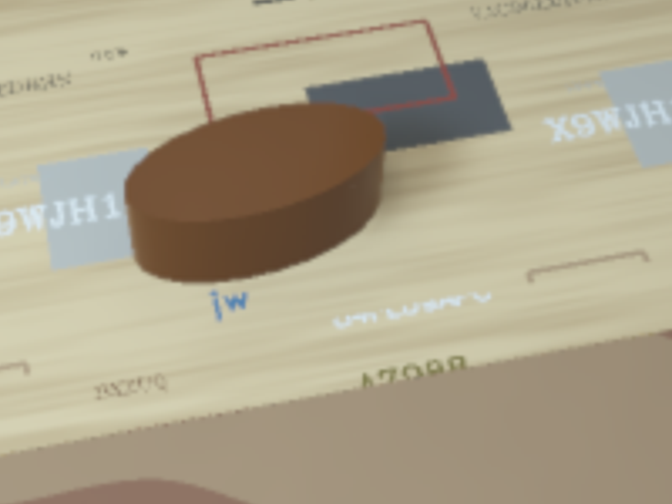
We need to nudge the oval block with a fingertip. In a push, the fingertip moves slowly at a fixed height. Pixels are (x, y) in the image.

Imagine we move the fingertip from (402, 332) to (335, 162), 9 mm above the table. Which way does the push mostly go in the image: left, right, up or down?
up

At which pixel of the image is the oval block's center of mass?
(257, 192)

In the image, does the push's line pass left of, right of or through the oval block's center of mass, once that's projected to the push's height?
Right of it

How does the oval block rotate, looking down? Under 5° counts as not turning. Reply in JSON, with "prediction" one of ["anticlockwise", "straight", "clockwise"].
{"prediction": "anticlockwise"}
